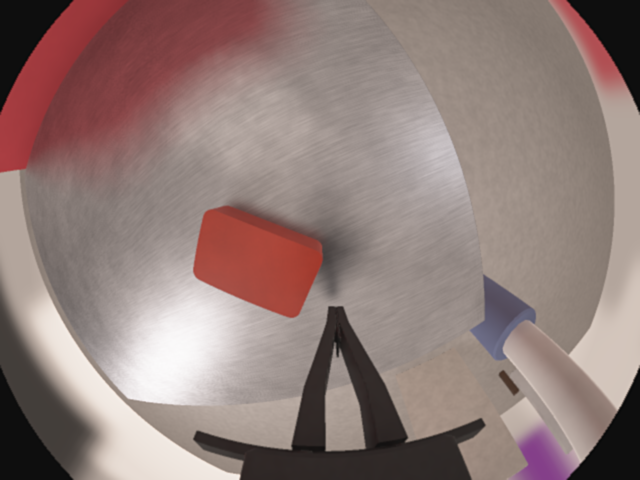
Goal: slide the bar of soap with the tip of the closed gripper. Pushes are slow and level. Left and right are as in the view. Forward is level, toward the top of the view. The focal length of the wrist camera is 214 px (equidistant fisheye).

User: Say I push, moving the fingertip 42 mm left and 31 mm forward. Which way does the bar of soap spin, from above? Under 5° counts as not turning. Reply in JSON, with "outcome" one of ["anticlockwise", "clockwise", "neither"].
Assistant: {"outcome": "neither"}

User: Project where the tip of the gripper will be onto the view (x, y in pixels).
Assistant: [279, 280]

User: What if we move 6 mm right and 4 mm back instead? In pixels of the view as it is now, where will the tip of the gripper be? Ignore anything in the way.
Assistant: [342, 319]

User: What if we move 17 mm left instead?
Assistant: [313, 315]
